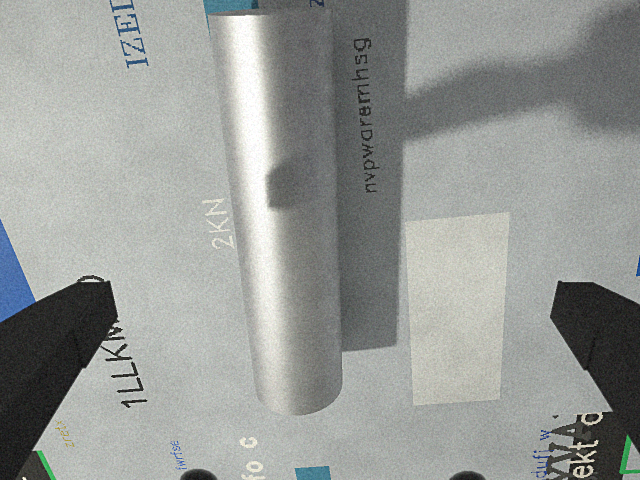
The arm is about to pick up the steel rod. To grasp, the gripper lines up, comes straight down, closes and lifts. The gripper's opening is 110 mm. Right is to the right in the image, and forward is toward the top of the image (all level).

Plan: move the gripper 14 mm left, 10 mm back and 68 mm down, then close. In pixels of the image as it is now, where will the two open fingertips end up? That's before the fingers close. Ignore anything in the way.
[148, 222] and [440, 221]

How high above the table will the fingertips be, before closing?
13 mm

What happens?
It's held firmly, and lifts cleanly.

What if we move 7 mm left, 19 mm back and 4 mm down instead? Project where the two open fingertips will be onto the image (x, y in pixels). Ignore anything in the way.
[106, 348] and [506, 350]

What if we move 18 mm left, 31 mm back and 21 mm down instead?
[99, 345] and [448, 346]

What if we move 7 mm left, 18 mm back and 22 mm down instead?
[127, 306] and [488, 306]
